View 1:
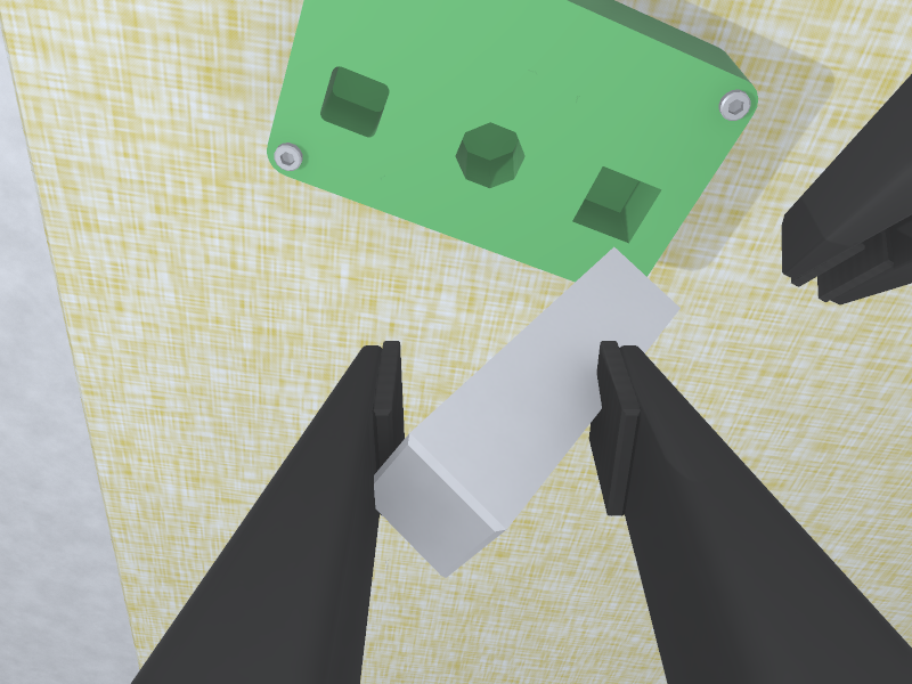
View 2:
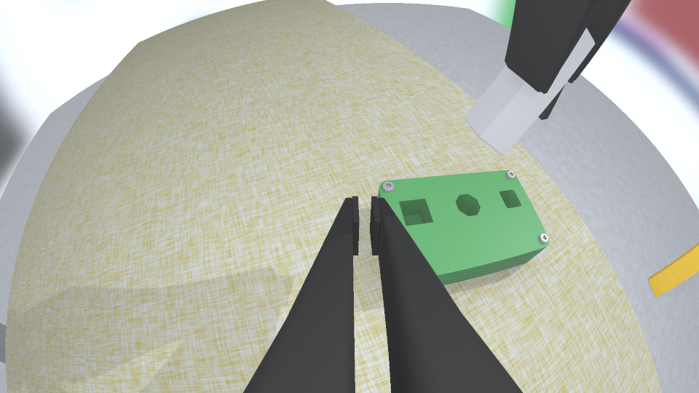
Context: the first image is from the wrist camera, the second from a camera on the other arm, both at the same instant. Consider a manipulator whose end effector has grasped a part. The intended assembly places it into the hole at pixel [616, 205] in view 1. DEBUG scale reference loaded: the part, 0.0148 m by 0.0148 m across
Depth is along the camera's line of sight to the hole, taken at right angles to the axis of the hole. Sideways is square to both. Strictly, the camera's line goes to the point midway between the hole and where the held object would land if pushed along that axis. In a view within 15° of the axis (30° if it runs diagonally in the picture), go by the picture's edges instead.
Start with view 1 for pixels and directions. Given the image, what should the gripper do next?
Swing the part's tail end 26.4 degrees right and 16.1 degrees away from the camera, pivoting on its tip. Roll it 9.1 degrees counterclockwise, as seen from its tail end. Shift the part 3.8 mm right and 14.4 mm away from the camera. Then push it straight in.
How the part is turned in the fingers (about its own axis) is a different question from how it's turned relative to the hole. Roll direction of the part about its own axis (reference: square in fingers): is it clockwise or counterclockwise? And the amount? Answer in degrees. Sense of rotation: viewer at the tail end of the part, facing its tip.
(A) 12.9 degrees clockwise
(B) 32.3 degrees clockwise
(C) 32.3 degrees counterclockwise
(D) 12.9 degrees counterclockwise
B
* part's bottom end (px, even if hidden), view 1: (621, 302)
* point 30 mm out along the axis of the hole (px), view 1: (634, 270)
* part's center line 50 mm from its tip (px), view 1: (469, 465)
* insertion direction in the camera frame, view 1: [0.04, -0.60, 0.80]
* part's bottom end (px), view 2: (482, 137)
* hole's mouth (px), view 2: (416, 211)
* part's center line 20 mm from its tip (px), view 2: (516, 98)
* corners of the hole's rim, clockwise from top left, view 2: (398, 201), (425, 198), (433, 222), (405, 226)
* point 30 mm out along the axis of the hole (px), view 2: (429, 176)
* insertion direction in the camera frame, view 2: [0.00, 0.59, 0.81]
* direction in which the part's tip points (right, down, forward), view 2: [-0.48, 0.65, 0.59]
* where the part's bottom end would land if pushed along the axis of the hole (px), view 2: (440, 221)
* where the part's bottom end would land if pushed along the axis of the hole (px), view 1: (586, 158)
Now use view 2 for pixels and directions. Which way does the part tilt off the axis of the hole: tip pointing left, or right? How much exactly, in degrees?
left, 18.9 degrees
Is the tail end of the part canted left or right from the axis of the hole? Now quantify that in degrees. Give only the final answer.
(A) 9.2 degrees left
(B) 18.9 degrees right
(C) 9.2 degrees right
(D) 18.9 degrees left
B
